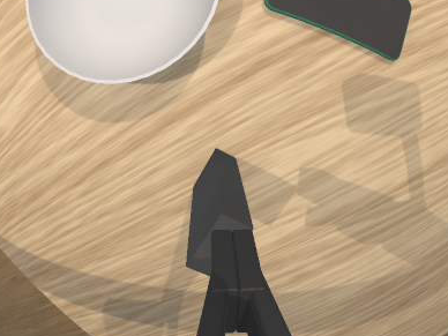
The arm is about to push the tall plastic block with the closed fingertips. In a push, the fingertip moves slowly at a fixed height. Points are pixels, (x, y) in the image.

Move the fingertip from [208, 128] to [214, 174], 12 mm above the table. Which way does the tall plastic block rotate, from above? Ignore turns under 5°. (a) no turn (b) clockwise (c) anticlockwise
b
